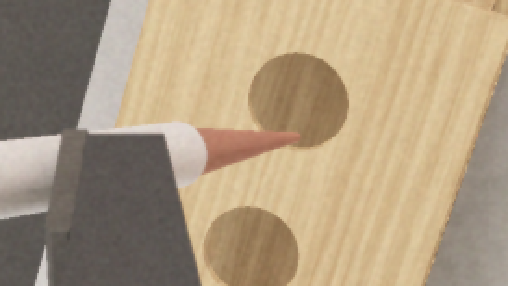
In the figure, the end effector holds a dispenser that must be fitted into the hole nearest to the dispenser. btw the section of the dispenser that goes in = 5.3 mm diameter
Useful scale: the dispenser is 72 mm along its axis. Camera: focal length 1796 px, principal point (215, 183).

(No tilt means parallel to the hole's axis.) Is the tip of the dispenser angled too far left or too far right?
Too far right
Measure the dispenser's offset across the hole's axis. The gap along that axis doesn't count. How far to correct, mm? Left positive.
2.6 mm
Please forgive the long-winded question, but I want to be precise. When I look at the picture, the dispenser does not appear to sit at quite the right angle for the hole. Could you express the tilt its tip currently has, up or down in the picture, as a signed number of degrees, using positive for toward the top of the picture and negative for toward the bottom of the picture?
-10°
